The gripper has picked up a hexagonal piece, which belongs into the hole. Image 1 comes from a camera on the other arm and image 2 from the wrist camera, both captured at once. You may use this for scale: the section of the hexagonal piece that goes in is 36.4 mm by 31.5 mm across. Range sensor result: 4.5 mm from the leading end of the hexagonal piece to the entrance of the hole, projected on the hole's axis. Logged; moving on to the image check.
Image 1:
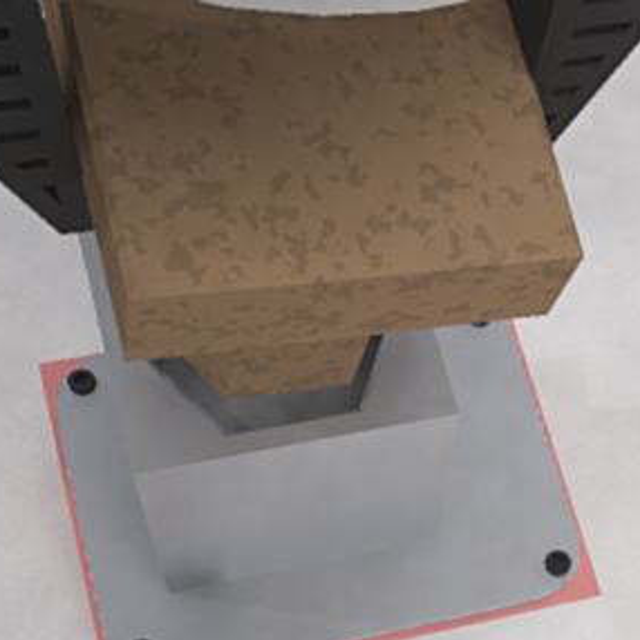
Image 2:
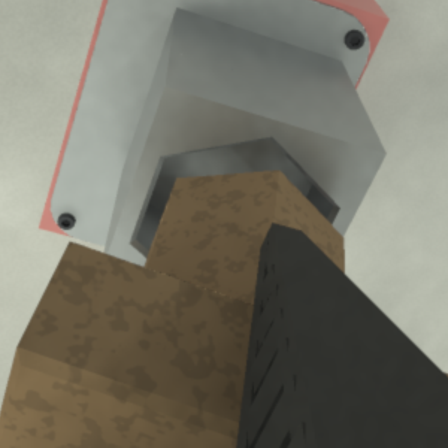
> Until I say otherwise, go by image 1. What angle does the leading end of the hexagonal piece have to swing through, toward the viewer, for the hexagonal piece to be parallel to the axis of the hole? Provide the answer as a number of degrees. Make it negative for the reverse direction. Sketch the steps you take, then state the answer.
Leading end at [263, 291]
50 mm back along its center line: [313, 75]
If it were straight, that would be at [241, 31]
The difference has a component of 38.2 px toward the viewer
At about 7.28 px/mm, that's 38.2 / 7.28 = 5.2 mm
Its tail end leans asin(5.2 / 50) = 6° that way, so its leading end points away from the viewer
So: 6
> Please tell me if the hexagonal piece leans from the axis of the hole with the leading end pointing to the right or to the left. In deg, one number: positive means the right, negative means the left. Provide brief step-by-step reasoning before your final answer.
Leading end at [263, 291]
50 mm back along its center line: [313, 75]
If it were straight, that would be at [241, 31]
The difference has a component of 67.8 px to the right
At about 9.15 px/mm, that's 67.8 / 9.15 = 7.4 mm
Its tail end leans asin(7.4 / 50) = 9° that way, so its leading end points to the left
So: -9
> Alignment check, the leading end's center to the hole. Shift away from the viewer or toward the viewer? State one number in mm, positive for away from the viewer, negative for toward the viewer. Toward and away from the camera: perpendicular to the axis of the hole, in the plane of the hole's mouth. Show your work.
Image 1: leading end at [263, 291], hole at [267, 319]
Image 2: leading end at [243, 243], hole at [233, 225]
Let g be the gap along the axis, d the offset away from image 1's camera, and s the offset to the right in image 1
s ≈ -0.3 mm
In image 1 it looks 3.9 mm out along the axis: 0.54 g + 0.84 d = 3.9
In image 2 it looks 1.7 mm across the axis (right is positive): 0.86 d - 0.52 s = 1.7
Solving: g = 4.4 mm, d = 1.8 mm
So: -1.8
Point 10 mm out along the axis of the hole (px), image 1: [264, 279]
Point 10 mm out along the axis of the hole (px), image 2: [235, 260]
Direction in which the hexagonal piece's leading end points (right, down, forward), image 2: [0.14, -0.49, 0.86]
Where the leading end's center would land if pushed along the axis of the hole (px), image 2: [242, 228]
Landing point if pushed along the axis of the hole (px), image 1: [264, 309]
